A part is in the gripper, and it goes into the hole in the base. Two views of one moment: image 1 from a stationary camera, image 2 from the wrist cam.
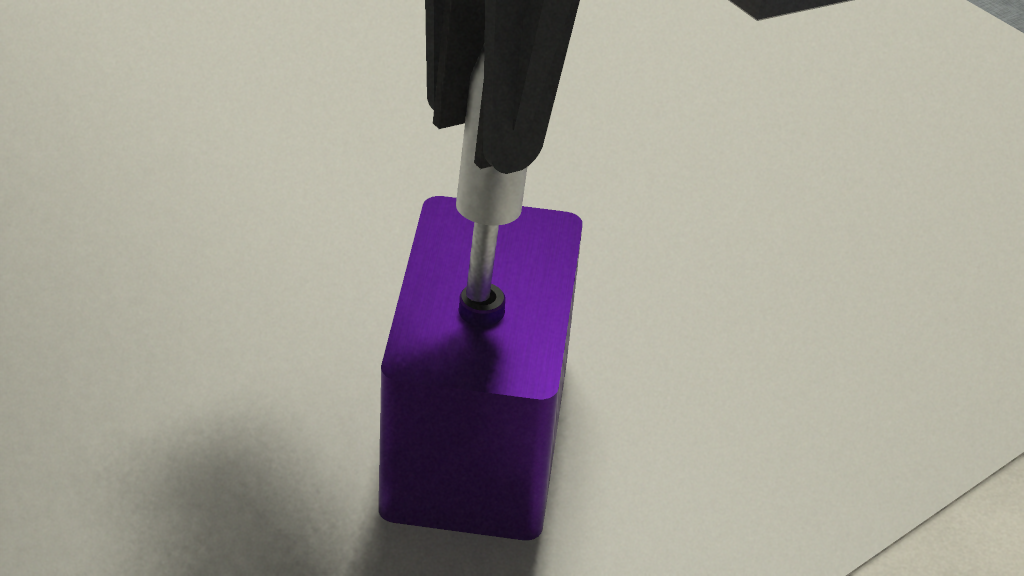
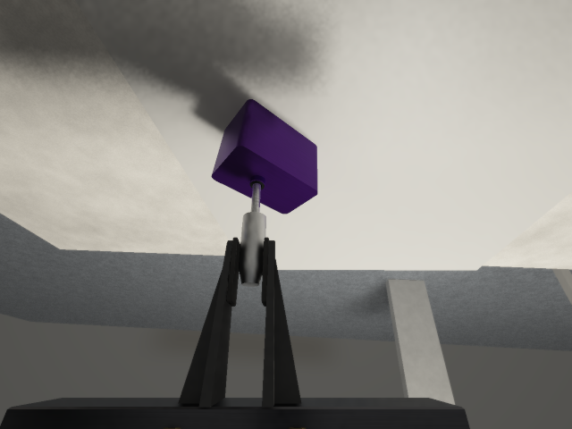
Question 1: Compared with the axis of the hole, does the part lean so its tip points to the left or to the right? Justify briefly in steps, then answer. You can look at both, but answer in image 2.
Tip at [256, 184]
30 mm back along its center line: [253, 242]
If it were straight, that would be at [248, 239]
The difference has a component of 5.0 px to the right
At about 2.39 px/mm, that's 5.0 / 2.39 = 2.1 mm
Its rear end leans asin(2.1 / 30) = 4° that way, so its tip points to the left
So: left
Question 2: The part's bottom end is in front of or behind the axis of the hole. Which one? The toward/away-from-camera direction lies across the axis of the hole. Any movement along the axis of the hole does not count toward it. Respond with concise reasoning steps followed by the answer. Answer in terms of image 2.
Image 2: tip at [256, 184], hole at [257, 185]
Image 1: tip at [477, 297], hole at [482, 296]
Let g be the gap along the axis, d the offset away from image 2's camera, and s the offset to the right in image 2
s ≈ -0.2 mm
In image 2 it looks -0.4 mm out along the axis: 0.77 g + 0.64 d = -0.4
In image 1 it looks -0.9 mm across the axis (right is positive): 0.92 d - 0.39 s = -0.9
Solving: g = 0.4 mm, d = -1.1 mm
So: in front
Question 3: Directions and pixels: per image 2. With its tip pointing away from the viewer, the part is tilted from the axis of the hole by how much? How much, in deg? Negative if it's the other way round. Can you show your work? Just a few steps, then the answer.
Tip at [256, 184]
30 mm back along its center line: [253, 242]
If it were straight, that would be at [248, 239]
The difference has a component of 2.7 px away from the viewer
At about 1.1 px/mm, that's 2.7 / 1.1 = 2.5 mm
Its rear end leans asin(2.5 / 30) = 5° that way, so its tip points toward the viewer
So: -5
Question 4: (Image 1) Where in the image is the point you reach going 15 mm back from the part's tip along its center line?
[486, 222]
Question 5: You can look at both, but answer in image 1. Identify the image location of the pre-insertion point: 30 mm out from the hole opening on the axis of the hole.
[492, 151]
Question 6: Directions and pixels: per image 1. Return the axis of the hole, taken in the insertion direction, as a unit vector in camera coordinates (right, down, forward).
[-0.06, 0.75, 0.66]
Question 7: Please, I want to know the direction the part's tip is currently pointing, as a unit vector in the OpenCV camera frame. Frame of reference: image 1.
[-0.11, 0.81, 0.58]
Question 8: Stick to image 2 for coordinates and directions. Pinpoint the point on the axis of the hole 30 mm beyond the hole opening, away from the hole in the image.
[249, 240]
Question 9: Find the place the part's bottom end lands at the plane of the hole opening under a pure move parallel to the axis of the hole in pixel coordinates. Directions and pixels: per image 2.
[257, 184]
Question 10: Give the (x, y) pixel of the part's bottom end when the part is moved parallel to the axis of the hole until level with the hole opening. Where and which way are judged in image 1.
[477, 298]
